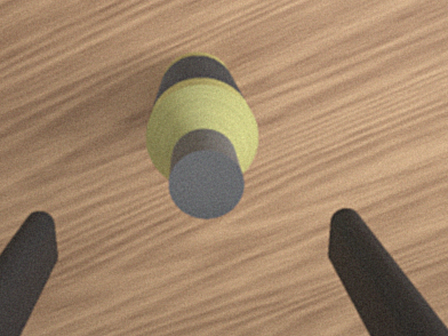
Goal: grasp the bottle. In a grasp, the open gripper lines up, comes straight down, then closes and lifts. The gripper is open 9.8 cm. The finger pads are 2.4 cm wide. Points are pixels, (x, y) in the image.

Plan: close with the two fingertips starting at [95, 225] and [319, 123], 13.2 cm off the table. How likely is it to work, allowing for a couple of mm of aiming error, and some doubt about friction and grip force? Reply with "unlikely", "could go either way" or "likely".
likely
